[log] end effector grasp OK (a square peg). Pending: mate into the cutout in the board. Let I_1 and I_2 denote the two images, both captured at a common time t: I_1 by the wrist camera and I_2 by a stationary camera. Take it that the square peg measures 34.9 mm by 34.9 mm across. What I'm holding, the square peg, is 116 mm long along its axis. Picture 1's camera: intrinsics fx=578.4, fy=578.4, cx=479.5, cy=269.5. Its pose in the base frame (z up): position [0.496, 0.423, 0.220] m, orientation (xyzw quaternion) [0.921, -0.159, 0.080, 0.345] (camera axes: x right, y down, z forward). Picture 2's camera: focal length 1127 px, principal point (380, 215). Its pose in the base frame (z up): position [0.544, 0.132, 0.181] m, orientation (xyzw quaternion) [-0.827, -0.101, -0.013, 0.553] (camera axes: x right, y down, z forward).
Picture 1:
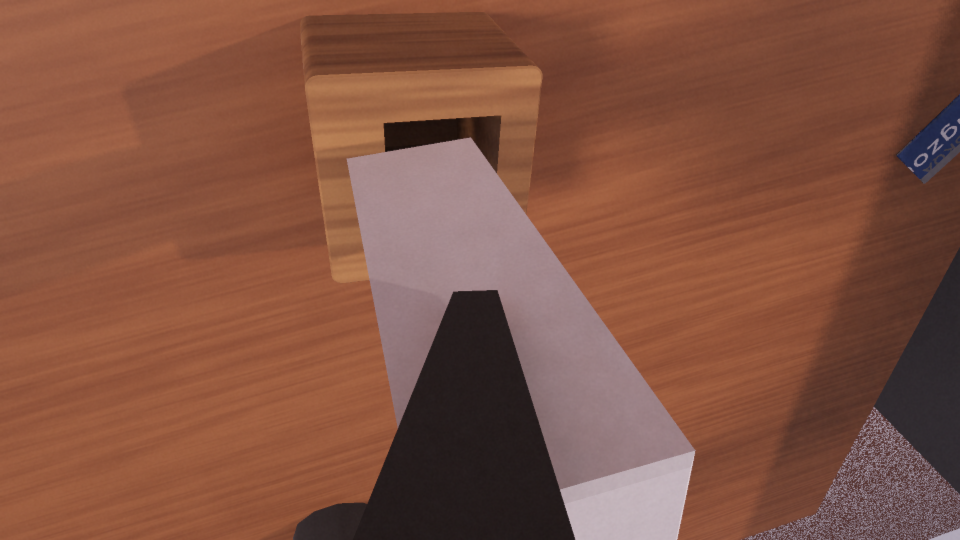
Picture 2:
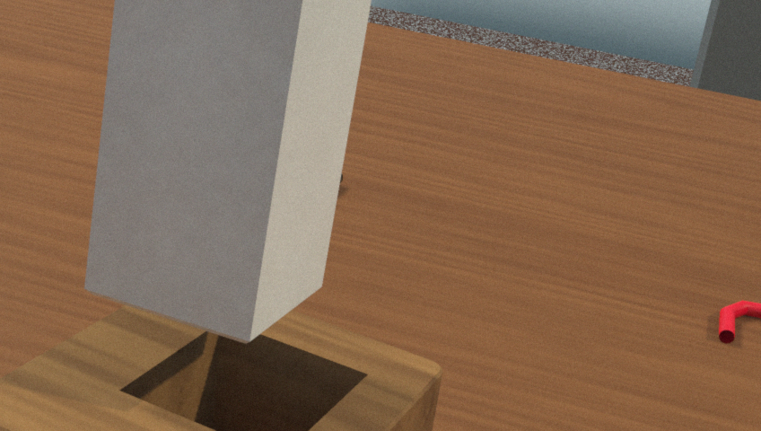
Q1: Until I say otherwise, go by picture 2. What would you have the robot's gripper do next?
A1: Swing the square peg's back end 3° left and 5° towards the camera, pivoting on its leading end. Twist it 6° clockwise, as seen from its back end. Shift the square peg 9.7 mm right and 5.7 mm towards the camera. Then push it straight in.
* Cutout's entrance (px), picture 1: (443, 172)
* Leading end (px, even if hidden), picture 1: (417, 202)
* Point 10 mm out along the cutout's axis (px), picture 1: (450, 188)
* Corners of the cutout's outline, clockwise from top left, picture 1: (383, 122), (501, 115), (494, 214), (389, 225)
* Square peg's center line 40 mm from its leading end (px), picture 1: (446, 274)
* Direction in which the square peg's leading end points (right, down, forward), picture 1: [-0.26, -0.53, 0.81]
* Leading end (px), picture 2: (208, 293)
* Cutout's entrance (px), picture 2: (248, 382)
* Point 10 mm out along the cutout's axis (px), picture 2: (253, 339)
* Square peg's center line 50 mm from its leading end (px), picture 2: (243, 47)
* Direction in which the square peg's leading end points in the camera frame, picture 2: [-0.17, 0.94, 0.29]
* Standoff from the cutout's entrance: 16.3 mm
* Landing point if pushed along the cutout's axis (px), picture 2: (202, 363)
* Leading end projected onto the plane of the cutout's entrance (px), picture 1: (408, 175)
